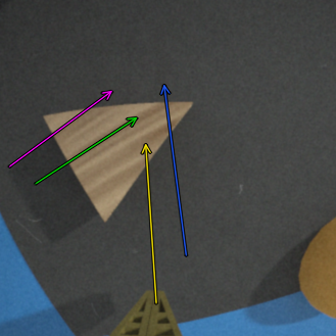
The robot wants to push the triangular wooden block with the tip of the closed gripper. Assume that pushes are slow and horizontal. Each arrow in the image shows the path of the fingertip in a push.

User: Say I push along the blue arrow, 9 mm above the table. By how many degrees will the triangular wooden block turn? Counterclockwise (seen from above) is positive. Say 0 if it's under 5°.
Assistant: 35
